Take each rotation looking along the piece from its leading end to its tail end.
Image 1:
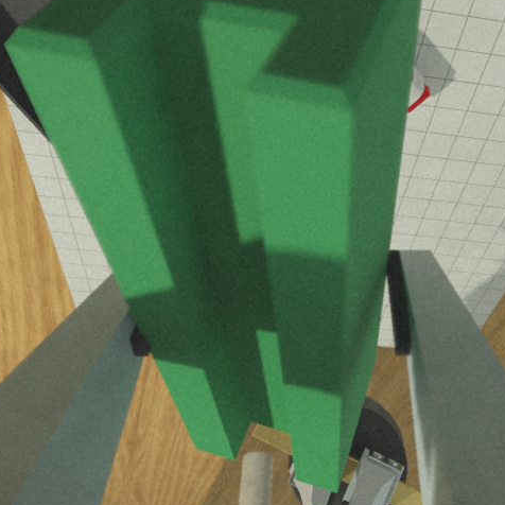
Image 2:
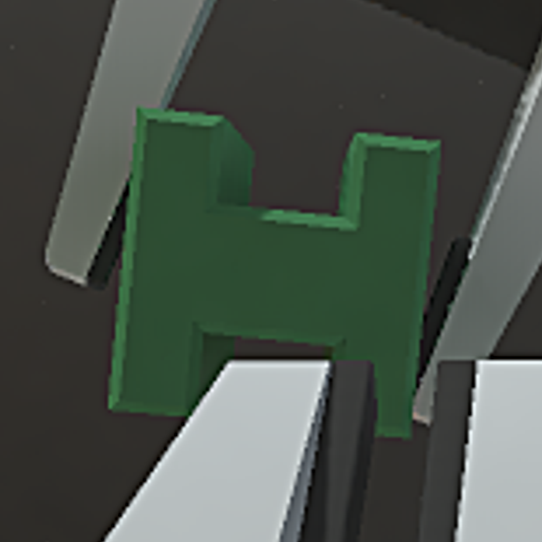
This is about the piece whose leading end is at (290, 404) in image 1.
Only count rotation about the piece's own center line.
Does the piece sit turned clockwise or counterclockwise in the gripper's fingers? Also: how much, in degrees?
17° counterclockwise

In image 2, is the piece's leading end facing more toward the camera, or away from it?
toward

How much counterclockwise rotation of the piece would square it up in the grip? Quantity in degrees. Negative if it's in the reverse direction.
-17
